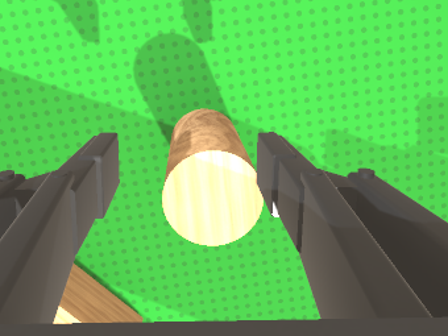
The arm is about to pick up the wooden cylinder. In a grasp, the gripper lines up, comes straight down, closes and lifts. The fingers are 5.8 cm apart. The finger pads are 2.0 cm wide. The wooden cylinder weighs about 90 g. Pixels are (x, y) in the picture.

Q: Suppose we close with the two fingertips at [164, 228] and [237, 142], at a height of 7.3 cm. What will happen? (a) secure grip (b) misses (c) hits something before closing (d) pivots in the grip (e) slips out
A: a
